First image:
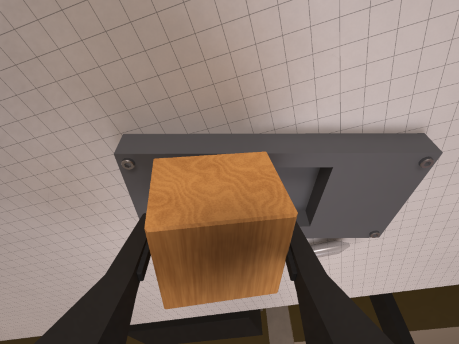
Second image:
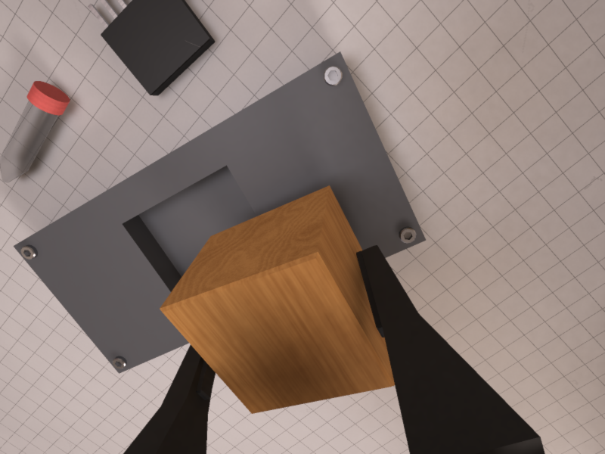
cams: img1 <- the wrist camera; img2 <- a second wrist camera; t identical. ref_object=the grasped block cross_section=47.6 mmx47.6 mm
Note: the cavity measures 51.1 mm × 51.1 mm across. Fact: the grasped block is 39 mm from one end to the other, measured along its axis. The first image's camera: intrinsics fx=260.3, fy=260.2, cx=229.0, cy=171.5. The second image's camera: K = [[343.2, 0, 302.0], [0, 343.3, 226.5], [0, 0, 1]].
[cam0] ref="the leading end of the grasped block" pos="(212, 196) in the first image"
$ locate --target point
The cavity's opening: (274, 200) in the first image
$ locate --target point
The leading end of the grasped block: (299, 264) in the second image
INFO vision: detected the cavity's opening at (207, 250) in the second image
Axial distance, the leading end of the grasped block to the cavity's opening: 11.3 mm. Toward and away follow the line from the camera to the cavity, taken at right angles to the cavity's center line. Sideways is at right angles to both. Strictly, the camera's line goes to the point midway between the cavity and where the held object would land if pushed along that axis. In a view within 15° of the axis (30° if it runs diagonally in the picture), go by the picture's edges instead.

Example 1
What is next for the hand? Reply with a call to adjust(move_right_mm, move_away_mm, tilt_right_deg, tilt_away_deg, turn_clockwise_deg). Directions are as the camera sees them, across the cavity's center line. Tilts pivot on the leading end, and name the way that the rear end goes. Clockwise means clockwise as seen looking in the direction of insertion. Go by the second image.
adjust(-33.6, 18.5, -2, -11, -2)
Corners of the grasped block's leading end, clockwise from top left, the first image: (156, 159), (263, 152), (254, 224), (168, 233)
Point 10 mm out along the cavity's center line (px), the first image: (277, 215)
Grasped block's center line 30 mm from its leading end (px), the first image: (220, 247)
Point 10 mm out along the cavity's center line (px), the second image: (198, 260)
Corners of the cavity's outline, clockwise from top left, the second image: (121, 223), (226, 165), (292, 276), (191, 321)
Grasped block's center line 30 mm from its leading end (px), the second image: (284, 324)
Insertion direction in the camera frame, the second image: [0.08, -0.33, 0.94]
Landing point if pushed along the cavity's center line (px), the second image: (301, 251)
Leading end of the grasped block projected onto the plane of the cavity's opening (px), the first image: (212, 179)

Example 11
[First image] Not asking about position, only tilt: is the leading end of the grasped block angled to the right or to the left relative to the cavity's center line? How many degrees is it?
Left, 9°
